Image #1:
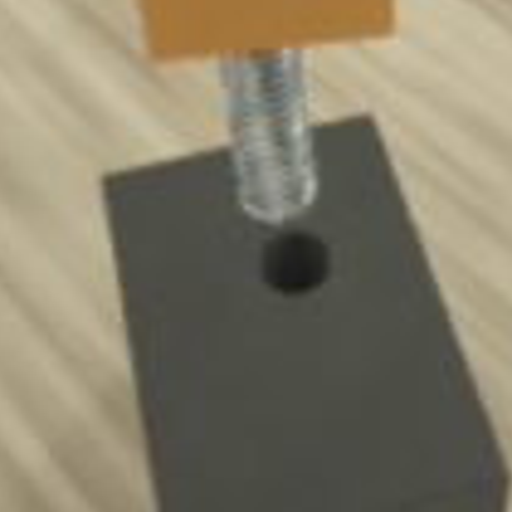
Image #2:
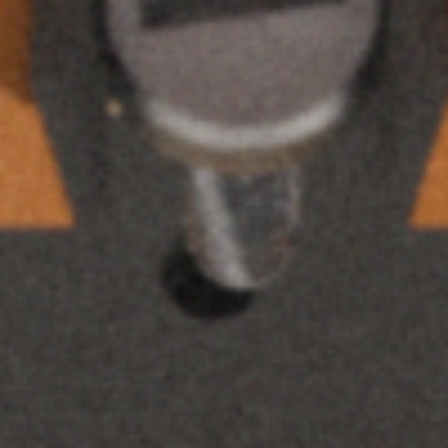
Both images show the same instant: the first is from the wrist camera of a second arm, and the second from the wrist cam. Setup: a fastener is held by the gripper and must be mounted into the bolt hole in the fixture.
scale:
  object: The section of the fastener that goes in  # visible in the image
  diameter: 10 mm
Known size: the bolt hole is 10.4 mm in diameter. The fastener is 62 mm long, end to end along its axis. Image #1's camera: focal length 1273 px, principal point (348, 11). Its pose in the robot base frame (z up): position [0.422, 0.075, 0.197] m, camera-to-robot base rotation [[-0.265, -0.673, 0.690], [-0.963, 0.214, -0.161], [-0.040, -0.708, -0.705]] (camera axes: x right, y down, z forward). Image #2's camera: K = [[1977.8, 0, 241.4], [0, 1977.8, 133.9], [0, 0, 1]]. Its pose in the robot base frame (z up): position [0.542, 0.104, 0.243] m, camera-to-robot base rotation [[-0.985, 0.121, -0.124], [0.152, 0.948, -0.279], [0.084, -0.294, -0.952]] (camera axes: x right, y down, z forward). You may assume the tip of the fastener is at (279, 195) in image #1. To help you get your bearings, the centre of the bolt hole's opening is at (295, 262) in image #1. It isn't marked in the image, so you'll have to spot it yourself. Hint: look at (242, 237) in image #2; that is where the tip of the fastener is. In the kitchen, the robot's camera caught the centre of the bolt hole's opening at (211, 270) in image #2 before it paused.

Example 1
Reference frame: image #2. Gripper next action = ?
Tilt the fastener's top 5 deg to the right, pivoting on its lower end. Move the fastener 1.6 mm to the left and 1.0 mm toward the top of the picture. Then slide it straight in.
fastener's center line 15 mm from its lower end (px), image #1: (268, 111)
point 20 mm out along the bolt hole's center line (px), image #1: (284, 173)
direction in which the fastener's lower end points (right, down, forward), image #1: [0.05, 0.76, 0.64]
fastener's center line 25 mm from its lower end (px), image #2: (242, 162)
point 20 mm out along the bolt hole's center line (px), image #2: (227, 220)
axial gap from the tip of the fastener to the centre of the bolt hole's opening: 17.7 mm
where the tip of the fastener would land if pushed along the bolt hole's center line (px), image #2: (227, 280)
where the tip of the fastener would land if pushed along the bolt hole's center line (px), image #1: (289, 273)

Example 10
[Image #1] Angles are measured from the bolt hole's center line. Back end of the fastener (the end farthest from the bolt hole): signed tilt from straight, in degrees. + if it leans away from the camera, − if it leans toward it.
5°

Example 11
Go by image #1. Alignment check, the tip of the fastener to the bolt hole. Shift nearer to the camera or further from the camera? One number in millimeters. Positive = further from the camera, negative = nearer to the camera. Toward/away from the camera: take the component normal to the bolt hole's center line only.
1.6

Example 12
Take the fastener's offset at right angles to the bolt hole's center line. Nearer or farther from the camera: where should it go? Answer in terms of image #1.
farther
